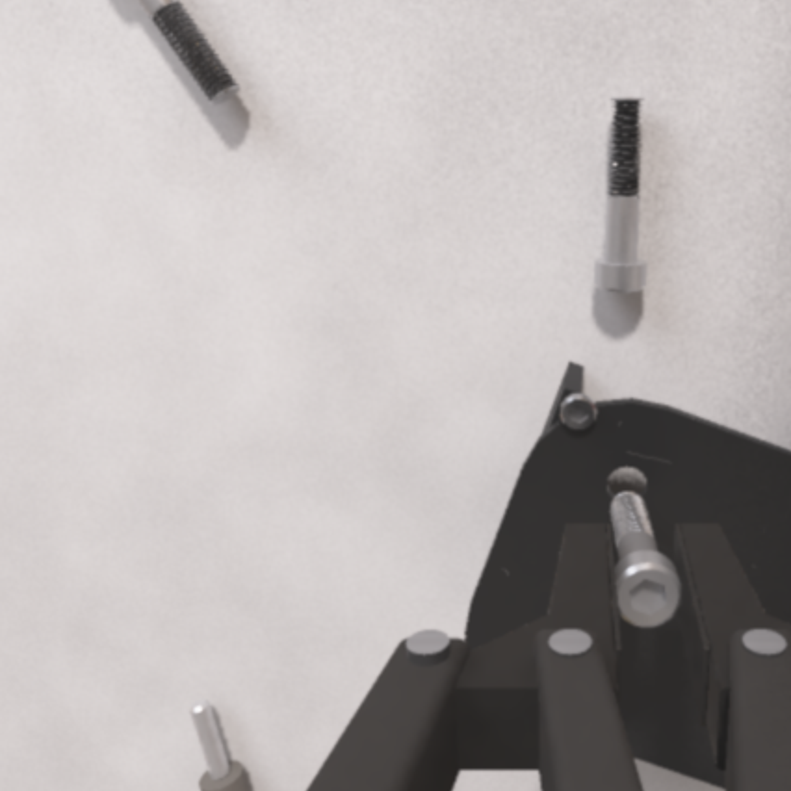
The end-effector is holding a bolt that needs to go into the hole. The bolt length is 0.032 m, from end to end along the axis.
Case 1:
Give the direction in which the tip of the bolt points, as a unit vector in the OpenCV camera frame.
[-0.03, -0.20, 0.98]

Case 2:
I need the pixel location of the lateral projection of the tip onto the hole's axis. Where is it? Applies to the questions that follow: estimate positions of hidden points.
(627, 493)

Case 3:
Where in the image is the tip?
(627, 507)

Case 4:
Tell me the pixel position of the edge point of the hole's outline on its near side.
(626, 467)

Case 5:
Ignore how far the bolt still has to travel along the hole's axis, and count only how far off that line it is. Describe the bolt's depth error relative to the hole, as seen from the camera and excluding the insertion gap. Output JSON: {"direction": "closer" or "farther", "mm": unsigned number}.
{"direction": "farther", "mm": 2.6}

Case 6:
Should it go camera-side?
Yes.

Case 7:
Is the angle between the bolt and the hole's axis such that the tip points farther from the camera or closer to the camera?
farther

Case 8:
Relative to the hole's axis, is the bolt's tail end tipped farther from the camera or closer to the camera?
closer

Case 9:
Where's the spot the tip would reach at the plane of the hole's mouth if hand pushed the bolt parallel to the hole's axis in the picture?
(627, 500)

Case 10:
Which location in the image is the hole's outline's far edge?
(627, 504)

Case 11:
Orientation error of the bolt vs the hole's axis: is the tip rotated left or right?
left

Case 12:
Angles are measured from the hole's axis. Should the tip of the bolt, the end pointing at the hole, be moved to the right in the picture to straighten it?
Yes

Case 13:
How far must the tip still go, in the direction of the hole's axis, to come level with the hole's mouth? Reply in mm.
3.0 mm

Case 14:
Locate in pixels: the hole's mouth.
(626, 486)
